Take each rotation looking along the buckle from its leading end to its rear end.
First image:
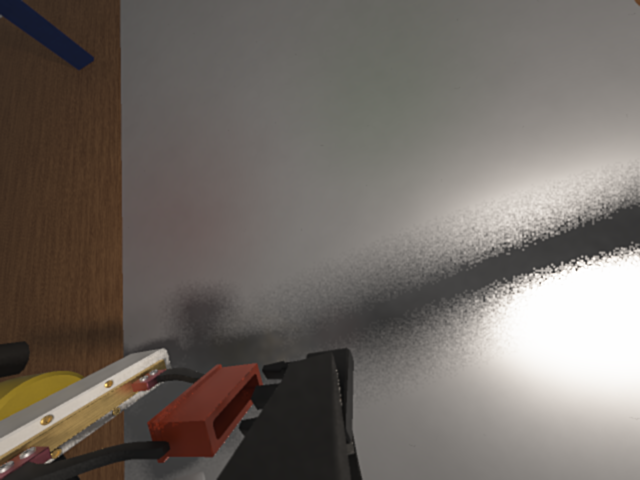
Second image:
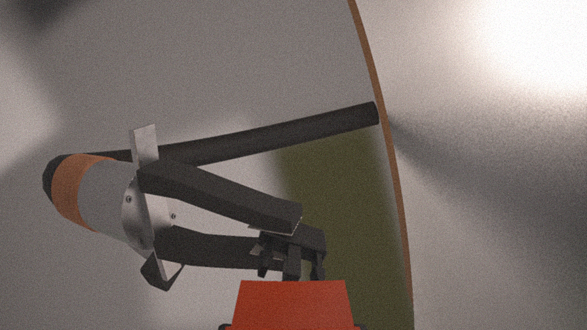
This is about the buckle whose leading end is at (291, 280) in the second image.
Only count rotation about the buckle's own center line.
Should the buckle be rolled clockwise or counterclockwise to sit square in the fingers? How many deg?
Counterclockwise, 21°
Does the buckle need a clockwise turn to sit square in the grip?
No
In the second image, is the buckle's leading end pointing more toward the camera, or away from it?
Toward
